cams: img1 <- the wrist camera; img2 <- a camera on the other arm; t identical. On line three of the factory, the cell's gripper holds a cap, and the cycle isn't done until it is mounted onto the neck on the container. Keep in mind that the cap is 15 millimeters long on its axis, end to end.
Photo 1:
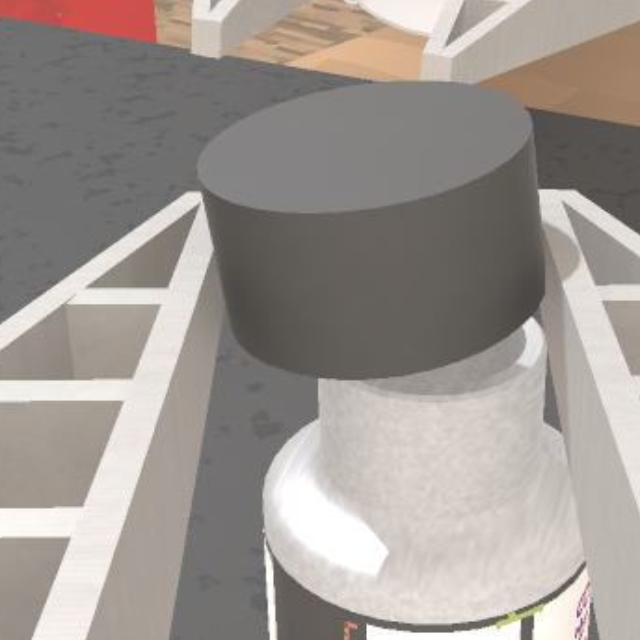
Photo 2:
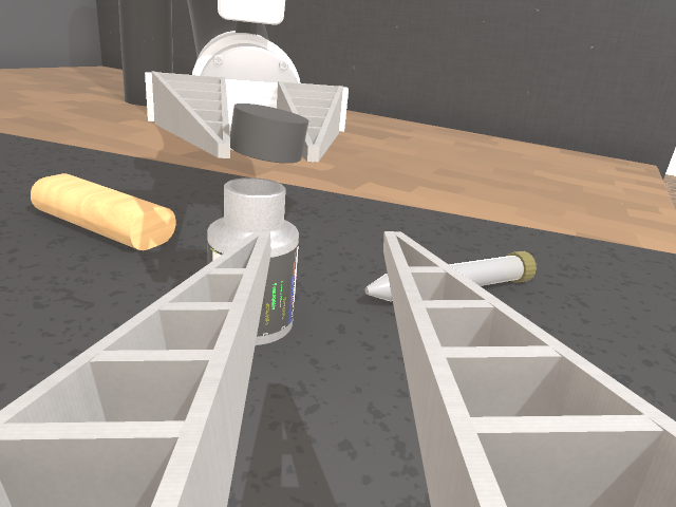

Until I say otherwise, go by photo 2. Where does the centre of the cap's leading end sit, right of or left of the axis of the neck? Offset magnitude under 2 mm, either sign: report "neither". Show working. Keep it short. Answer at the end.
Lower end at (265, 152), neck at (255, 186)
Gap along the axis ≈ 10.2 mm
Pushed straight on, it lands at (264, 178)
Its miss has a component of 9.1 px right
Scale that way ≈ 2.7 px/mm
Offset = 9.1 / 2.7 = 3.4 mm
Answer: right

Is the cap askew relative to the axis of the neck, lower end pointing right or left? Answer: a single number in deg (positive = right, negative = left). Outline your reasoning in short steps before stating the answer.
Lower end at (265, 152)
10 mm back along its center line: (269, 125)
If it were straight, that would be at (266, 125)
The difference has a component of 3.6 px right
At about 2.74 px/mm, that's 3.6 / 2.74 = 1.3 mm
Its top leans asin(1.3 / 10) = 7° that way, so its lower end points left
Answer: -7

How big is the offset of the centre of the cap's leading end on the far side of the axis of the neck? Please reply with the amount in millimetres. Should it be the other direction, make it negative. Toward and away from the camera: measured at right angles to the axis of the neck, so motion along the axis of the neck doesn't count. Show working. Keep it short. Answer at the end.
Photo 2: lower end at (265, 152), neck at (255, 186)
Photo 1: lower end at (387, 295), neck at (431, 336)
Let g be the gap along the axis, d the offset away from photo 2's camera, and s the offset to the right in photo 2
s ≈ 3.4 mm
In photo 2 it looks 13.0 mm out along the axis: 0.95 g + 0.31 d = 13.0
In photo 1 it looks 3.4 mm out along the axis: 0.86 g - 0.5 d + 0.02 s = 3.4
Solving: g = 10.2 mm, d = 10.8 mm
Answer: 10.8
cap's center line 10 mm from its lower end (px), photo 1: (371, 191)
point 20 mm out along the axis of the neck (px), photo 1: (434, 144)
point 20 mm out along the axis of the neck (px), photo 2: (256, 131)
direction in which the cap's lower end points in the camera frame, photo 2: [-0.22, 0.90, 0.38]
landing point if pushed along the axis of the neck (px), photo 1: (388, 395)

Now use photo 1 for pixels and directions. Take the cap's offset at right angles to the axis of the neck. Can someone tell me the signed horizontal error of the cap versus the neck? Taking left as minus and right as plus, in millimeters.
-4.0 mm

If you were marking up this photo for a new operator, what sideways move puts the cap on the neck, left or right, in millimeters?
Right, 4.0 mm
